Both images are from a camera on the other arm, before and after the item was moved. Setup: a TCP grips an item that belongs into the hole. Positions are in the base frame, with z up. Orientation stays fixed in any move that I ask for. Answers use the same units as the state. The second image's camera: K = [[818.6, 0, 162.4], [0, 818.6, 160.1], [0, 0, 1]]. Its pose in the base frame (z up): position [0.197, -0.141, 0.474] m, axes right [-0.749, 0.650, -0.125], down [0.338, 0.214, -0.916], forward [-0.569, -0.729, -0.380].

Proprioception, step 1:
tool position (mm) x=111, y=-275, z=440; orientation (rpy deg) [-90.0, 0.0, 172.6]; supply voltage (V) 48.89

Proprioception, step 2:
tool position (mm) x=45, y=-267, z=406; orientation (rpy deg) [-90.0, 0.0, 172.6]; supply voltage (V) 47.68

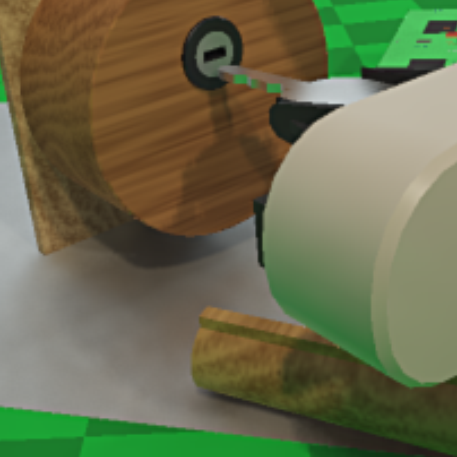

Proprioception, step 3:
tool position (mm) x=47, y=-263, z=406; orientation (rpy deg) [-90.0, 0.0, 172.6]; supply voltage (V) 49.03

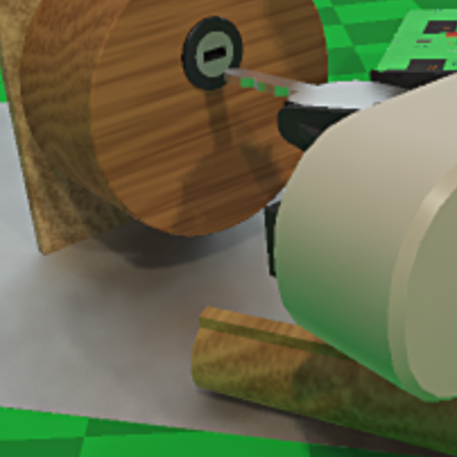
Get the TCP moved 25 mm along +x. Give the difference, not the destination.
x=25, y=0, z=0
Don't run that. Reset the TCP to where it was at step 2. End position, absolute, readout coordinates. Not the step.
x=45, y=-267, z=406
